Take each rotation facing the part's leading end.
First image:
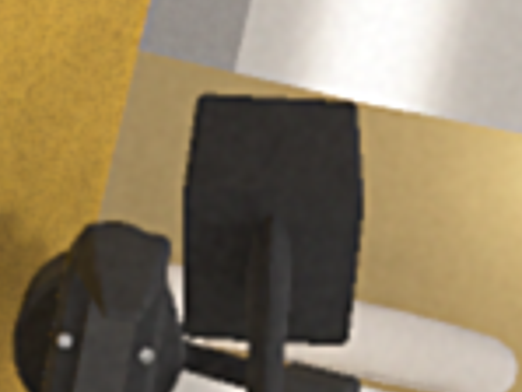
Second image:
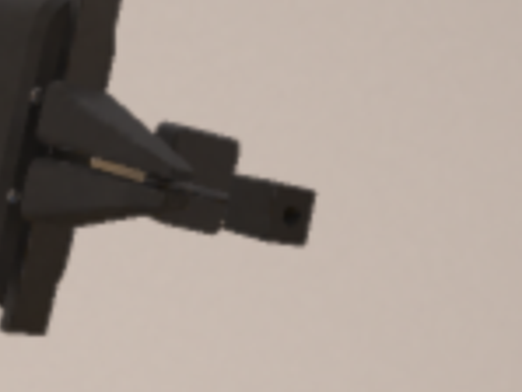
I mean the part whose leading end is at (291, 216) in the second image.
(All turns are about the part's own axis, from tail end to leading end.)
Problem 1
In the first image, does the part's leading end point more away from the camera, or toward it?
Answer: Away
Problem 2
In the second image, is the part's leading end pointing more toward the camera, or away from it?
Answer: Toward
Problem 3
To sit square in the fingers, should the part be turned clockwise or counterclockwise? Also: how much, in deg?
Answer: Clockwise, 2 degrees
